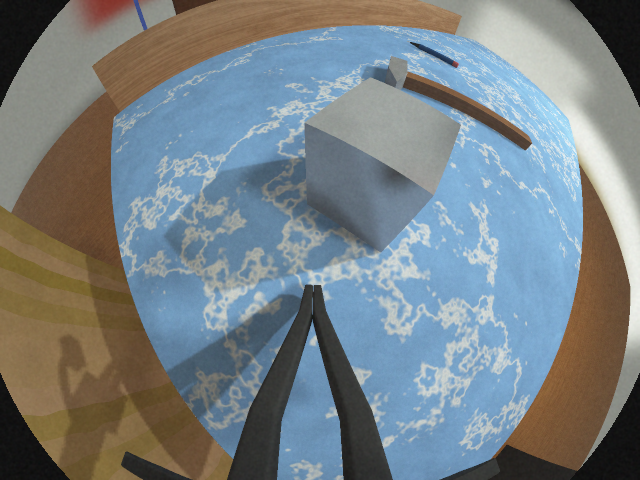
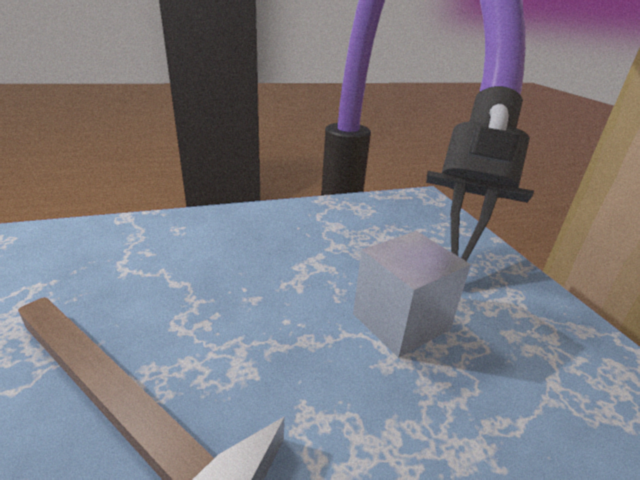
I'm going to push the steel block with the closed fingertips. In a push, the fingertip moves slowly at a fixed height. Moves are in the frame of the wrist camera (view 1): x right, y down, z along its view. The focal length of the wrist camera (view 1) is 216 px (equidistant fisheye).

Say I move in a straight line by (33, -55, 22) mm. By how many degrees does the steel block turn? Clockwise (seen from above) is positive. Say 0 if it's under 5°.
0

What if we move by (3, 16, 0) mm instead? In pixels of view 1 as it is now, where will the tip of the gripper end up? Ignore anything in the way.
(318, 318)

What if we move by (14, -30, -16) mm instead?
(341, 236)
